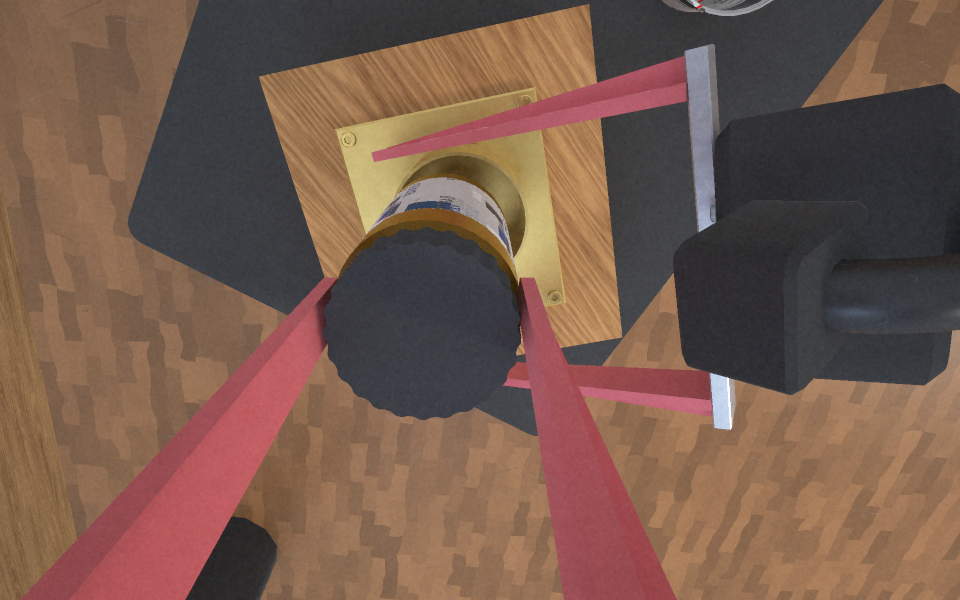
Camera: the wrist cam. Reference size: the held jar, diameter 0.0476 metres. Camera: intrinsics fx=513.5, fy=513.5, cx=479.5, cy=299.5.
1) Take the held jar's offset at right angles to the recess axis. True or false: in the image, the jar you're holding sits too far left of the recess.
True

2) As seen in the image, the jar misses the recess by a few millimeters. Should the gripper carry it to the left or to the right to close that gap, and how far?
To the right, 4.9 mm

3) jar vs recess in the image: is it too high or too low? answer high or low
low

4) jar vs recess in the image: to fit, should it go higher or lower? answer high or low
high
